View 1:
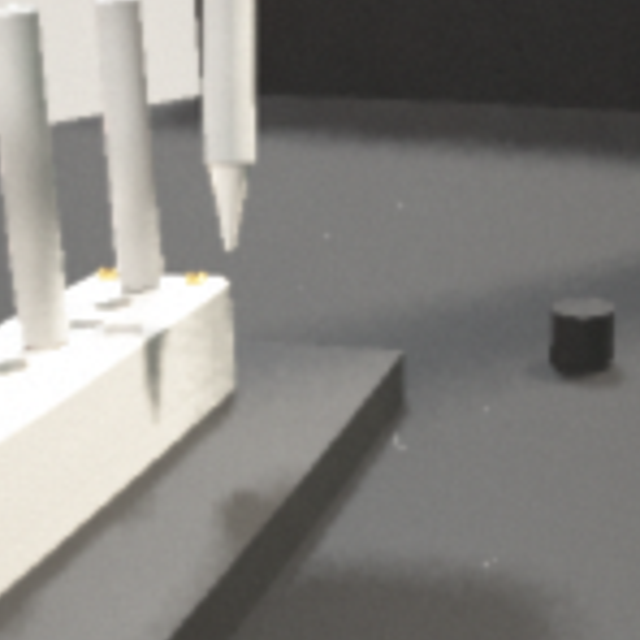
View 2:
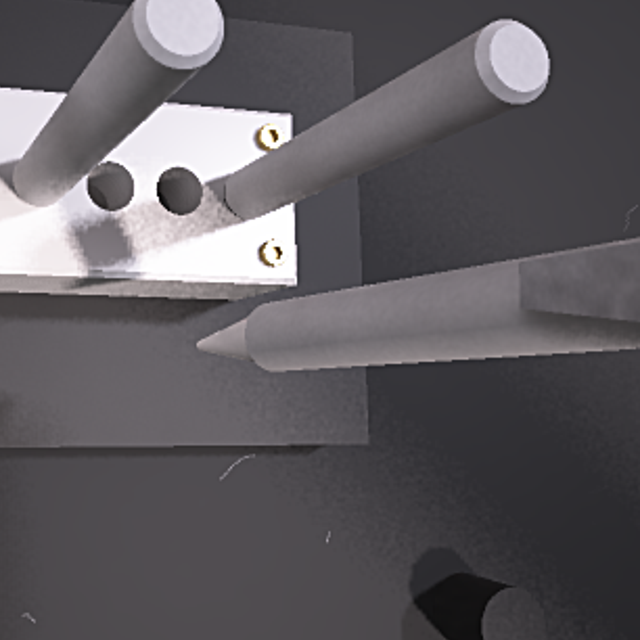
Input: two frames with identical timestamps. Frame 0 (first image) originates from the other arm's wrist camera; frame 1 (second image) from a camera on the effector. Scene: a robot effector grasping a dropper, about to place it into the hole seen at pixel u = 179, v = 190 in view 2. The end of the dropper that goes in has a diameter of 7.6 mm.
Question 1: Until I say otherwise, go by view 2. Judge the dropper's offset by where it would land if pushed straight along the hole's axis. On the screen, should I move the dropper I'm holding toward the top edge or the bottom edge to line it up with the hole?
top
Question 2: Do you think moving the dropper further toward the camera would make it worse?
Yes
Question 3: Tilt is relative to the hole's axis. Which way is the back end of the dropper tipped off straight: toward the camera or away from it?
The back end is tipped away from the camera.
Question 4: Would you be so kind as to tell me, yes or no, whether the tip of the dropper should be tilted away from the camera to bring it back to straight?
Yes
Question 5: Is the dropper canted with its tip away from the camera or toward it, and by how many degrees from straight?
Tip toward the camera, 11°
